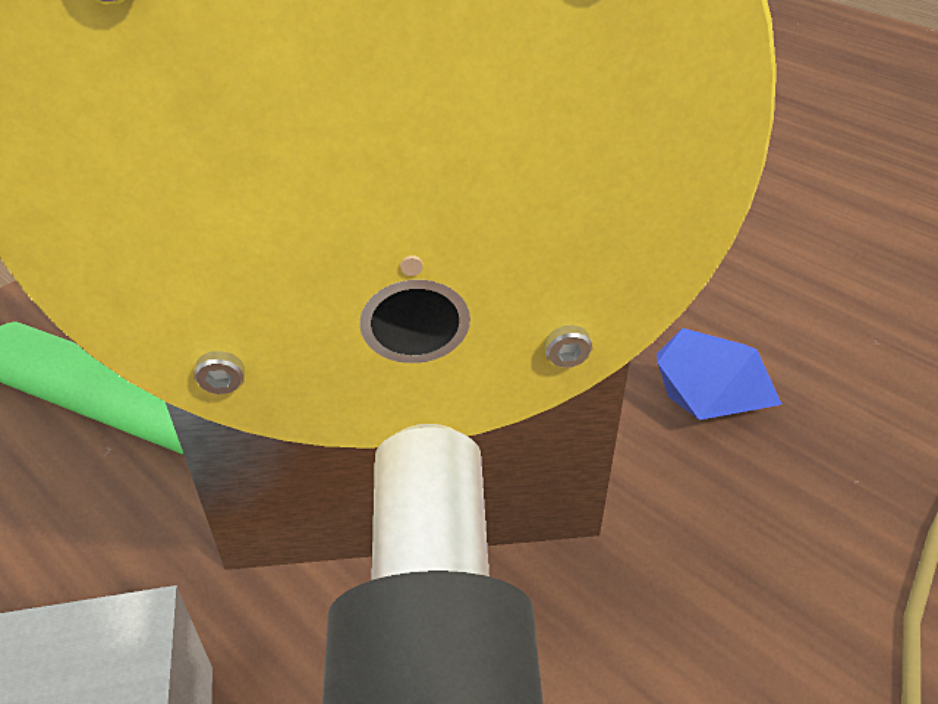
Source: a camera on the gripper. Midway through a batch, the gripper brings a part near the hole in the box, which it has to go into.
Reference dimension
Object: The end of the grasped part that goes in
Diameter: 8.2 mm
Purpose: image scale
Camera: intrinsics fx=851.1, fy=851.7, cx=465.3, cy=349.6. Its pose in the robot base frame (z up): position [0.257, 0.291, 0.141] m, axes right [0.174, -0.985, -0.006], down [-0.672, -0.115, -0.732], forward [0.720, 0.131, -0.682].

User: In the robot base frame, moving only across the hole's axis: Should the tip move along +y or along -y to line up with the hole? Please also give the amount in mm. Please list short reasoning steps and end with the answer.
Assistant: Move right ≈ -0.1 mm, along [0.27, -0.96, 0.02]
Move to the far side ≈ 3.6 mm, along [0.01, -0.02, -1.00]
y: -0.1 × -0.96 + 3.6 × -0.02 = 0.0 mm
Answer: 0.0 mm
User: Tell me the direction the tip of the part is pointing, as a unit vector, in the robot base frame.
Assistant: [0.97, 0.22, 0.12]
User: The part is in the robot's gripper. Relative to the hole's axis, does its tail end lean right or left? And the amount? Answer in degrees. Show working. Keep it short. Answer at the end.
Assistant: Tip at (427, 444)
10 mm back along its center line: (430, 562)
If it were straight, that would be at (437, 553)
The difference has a component of 8.5 px left
At about 14.2 px/mm, that's 8.5 / 14.2 = 0.6 mm
Its tail end leans asin(0.6 / 10) = 3° that way, so its tip points right
Answer: 3° left
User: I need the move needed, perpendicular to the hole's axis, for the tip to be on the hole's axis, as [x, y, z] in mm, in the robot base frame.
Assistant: [0.0, 0.0, -3.6]
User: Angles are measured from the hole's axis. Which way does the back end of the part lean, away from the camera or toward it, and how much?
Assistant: Away from the camera, 7 degrees.
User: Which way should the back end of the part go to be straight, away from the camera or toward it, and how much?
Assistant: Toward the camera, 7 degrees.
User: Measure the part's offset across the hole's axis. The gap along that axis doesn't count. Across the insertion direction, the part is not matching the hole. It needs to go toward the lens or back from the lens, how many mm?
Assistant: Back from the lens, 3.6 mm.
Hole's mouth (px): (415, 322)
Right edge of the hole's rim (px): (459, 319)
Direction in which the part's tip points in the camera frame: [-0.05, -0.76, 0.64]
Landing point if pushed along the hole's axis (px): (413, 294)
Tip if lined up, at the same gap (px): (429, 473)
